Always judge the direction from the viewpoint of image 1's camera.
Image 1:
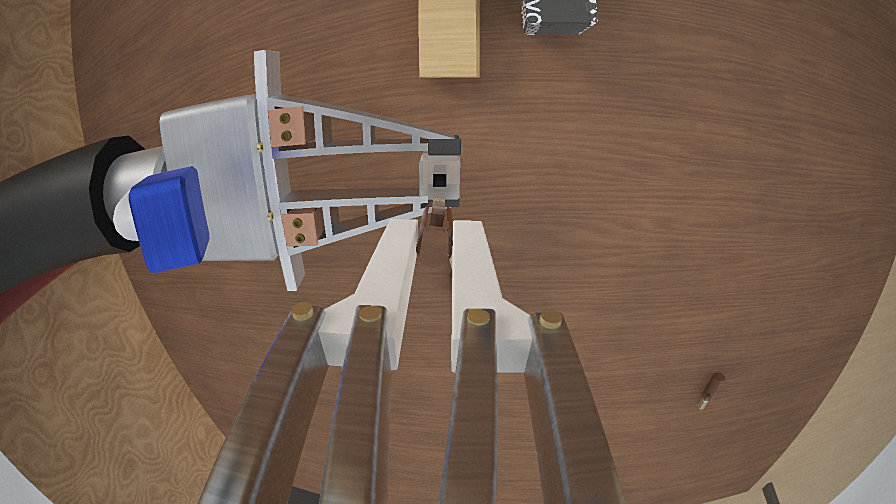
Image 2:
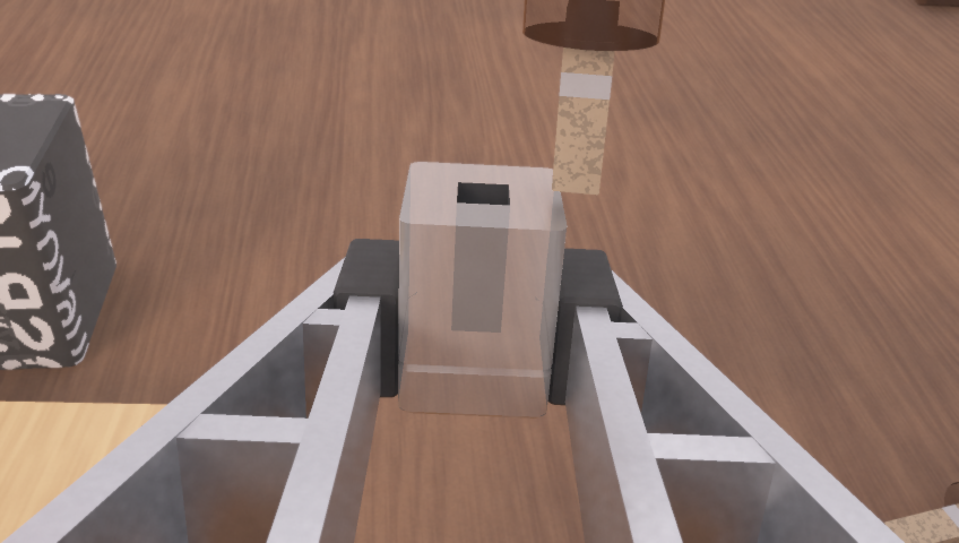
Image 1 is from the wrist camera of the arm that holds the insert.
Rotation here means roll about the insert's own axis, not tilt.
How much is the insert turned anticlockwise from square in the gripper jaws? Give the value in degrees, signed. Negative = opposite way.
-8
